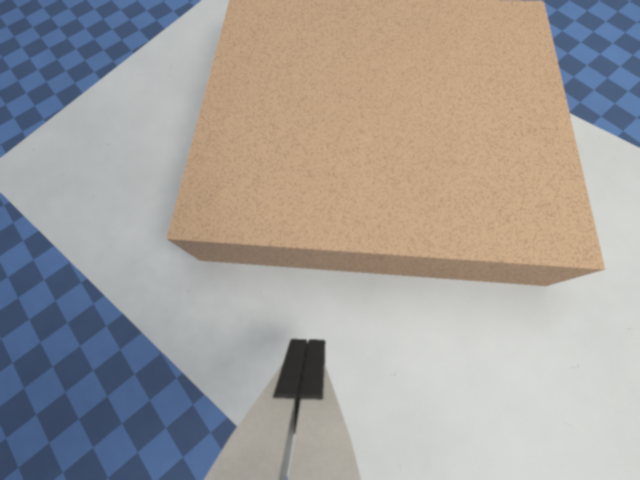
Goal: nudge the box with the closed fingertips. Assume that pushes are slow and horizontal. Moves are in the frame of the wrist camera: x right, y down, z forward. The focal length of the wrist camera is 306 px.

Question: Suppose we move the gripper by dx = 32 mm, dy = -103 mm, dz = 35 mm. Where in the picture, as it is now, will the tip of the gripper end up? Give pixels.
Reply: [367, 149]

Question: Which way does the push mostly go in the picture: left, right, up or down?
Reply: up

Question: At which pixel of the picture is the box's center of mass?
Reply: [375, 128]

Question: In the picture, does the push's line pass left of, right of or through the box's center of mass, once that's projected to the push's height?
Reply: Through it

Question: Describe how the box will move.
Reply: It slides along with almost no turn.
